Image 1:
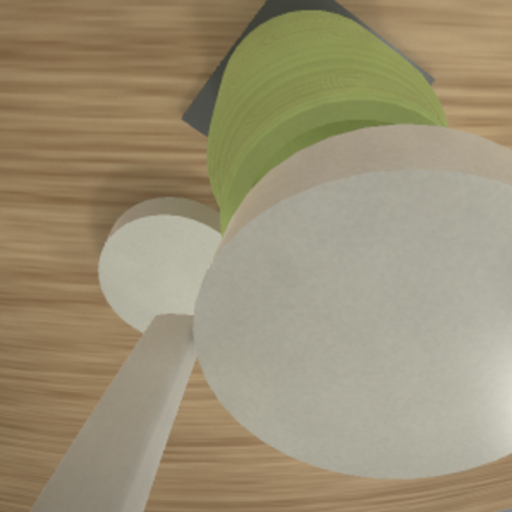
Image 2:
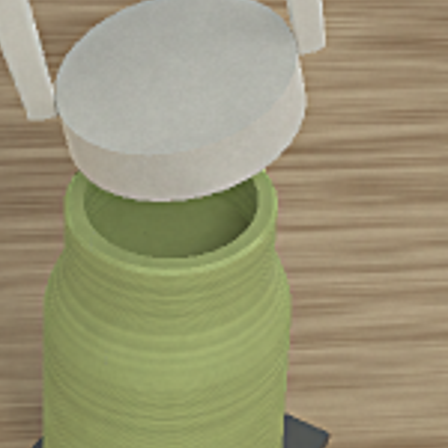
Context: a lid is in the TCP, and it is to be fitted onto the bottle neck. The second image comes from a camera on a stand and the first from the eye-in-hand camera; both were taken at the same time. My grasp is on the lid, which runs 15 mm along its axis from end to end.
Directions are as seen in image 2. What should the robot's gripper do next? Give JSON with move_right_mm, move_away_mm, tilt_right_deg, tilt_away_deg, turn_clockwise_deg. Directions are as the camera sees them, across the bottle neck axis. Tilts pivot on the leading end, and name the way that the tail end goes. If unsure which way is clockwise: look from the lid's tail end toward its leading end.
{"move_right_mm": -3.0, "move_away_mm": -0.4, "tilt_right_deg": 12, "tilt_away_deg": 3, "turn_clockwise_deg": 0}
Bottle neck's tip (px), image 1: (354, 223)
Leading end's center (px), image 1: (403, 296)
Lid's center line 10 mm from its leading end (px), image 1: (406, 340)
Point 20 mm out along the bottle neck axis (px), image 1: (376, 281)
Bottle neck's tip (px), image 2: (171, 198)
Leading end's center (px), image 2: (187, 116)
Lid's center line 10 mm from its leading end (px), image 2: (179, 84)
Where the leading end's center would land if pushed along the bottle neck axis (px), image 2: (184, 197)
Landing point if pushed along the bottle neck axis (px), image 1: (370, 221)
